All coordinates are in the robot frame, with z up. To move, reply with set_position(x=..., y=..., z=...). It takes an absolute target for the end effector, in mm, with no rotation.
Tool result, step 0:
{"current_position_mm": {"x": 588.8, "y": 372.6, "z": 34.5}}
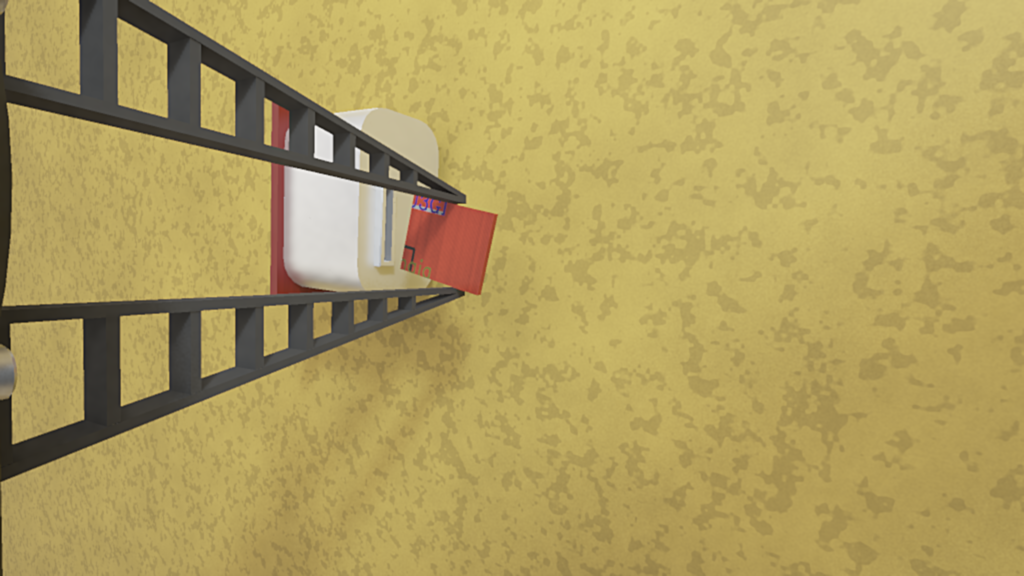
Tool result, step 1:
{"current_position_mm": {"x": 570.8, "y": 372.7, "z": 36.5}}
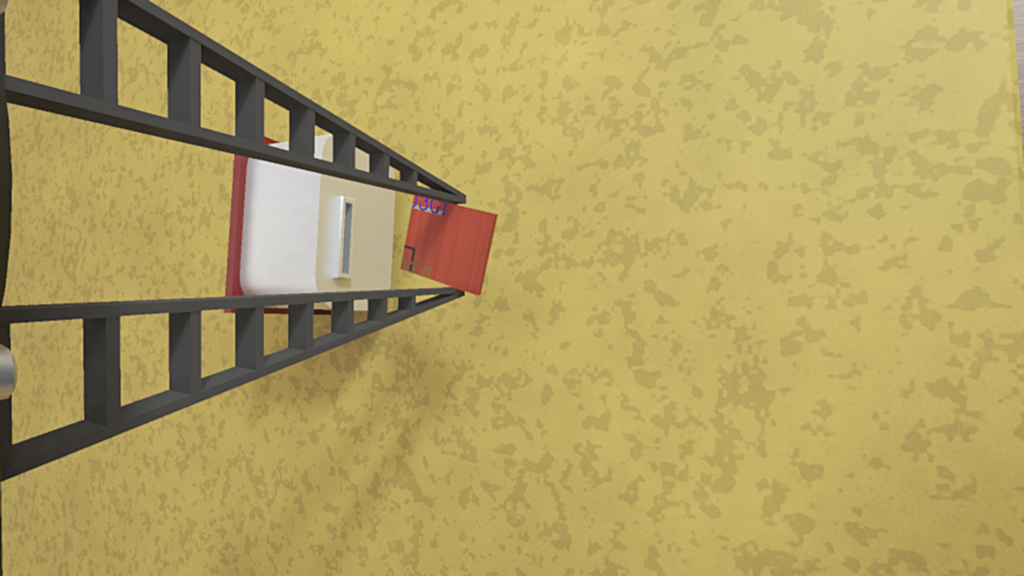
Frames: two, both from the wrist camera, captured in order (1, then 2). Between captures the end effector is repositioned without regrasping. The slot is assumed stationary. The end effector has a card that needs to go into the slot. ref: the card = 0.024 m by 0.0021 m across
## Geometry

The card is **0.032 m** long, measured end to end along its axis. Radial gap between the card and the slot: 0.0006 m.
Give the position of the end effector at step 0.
{"x": 588.8, "y": 372.6, "z": 34.5}
